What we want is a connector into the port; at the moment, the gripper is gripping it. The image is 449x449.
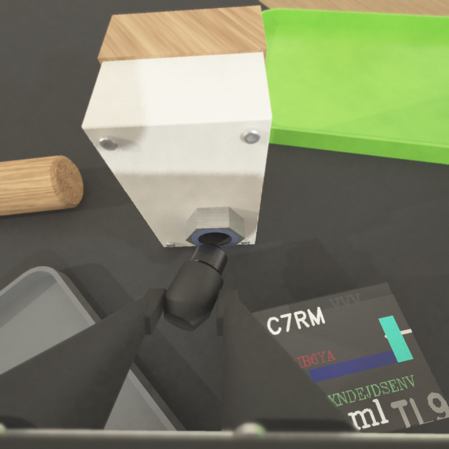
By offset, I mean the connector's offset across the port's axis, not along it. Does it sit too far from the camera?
Yes.

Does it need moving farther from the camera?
No.

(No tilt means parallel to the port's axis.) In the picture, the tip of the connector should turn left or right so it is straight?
left

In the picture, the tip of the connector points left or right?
right

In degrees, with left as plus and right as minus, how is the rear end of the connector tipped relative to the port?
+22°

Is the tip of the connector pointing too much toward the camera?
No

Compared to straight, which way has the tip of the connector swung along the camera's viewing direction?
Away from the camera

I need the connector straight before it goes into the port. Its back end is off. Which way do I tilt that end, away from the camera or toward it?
Away from the camera.
